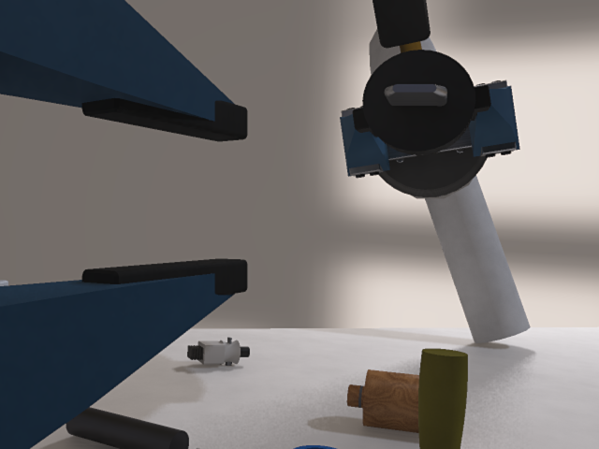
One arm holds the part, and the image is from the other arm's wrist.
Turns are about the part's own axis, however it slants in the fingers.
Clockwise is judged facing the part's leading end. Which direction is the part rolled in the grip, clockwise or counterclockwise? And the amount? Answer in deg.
clockwise, 11 deg

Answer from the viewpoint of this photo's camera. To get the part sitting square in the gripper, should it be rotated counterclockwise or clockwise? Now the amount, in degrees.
counterclockwise, 11 deg

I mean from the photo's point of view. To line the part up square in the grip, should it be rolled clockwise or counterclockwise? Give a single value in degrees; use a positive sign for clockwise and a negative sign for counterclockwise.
-11

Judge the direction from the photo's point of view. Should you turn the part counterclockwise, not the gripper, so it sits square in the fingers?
yes
